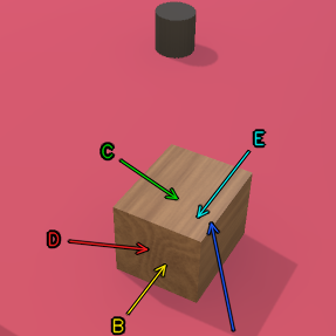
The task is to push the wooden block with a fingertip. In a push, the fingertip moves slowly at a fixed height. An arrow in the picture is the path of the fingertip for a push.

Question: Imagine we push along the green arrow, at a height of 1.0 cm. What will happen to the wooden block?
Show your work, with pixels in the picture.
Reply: The push goes from (121, 160) to (176, 198).
In the picture, it goes mostly right.
The center of mass is at (183, 221). Projected to the push's height, it's at (183, 232).
The push's line passes above the center of mass.
Pushing right, above the center of mass, turns it clockwise.
Answer: It slides, and turns clockwise by about 20° (seen from above).
